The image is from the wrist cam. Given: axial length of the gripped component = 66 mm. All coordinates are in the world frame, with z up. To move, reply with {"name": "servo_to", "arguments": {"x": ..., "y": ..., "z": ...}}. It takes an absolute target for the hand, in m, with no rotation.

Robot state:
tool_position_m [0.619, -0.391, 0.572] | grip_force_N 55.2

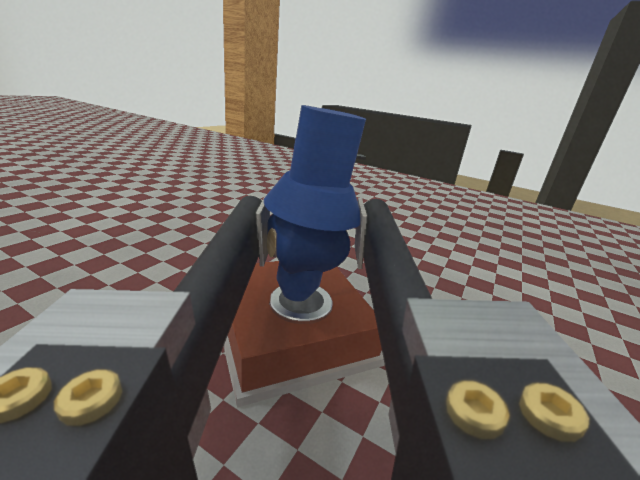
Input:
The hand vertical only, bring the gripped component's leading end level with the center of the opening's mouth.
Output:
{"name": "servo_to", "arguments": {"x": 0.619, "y": -0.391, "z": 0.569}}

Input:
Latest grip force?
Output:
55.2 N
